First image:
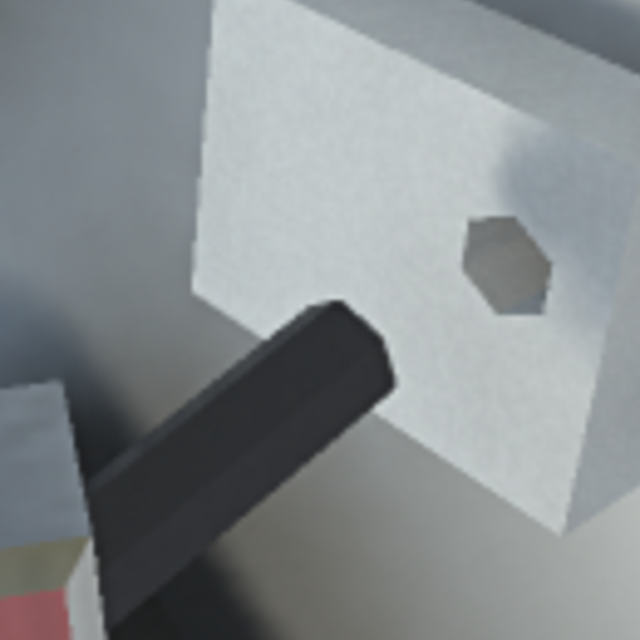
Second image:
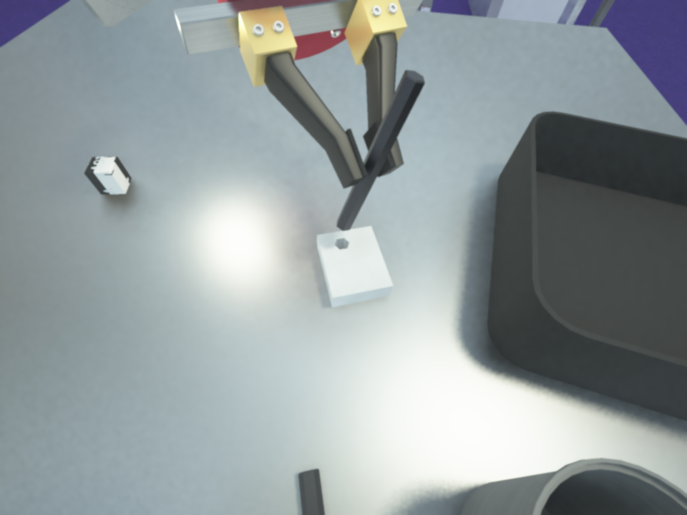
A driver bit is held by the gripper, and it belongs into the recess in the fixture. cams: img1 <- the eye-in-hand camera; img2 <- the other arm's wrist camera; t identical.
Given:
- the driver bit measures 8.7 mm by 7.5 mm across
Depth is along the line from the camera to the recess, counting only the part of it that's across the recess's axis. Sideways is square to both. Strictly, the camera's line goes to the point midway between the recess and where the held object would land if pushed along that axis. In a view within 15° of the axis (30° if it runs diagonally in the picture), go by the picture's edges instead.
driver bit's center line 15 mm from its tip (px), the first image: [203, 467]
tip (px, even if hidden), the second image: [343, 226]
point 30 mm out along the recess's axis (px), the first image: [217, 417]
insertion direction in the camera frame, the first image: [0.79, -0.30, 0.53]

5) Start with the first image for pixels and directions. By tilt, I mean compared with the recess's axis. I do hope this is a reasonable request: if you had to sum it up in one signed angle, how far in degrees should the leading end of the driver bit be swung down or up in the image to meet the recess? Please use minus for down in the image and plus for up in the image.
-10°

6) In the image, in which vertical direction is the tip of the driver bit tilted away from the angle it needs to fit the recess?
Up

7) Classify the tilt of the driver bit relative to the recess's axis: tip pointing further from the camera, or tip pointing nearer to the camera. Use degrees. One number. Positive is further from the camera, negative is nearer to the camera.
-13

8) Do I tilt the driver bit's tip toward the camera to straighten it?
No.
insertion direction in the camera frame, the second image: [-0.04, 0.56, 0.83]
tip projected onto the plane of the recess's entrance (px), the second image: [341, 243]
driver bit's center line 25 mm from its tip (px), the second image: [359, 192]
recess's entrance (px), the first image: [505, 266]

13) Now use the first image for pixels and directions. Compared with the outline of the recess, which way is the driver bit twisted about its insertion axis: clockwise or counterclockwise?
It's twisted counterclockwise.

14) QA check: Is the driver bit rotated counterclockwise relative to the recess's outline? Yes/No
Yes
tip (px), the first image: [357, 342]
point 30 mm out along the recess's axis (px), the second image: [344, 208]
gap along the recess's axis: 16.3 mm
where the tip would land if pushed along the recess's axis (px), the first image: [504, 264]
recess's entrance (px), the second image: [342, 243]
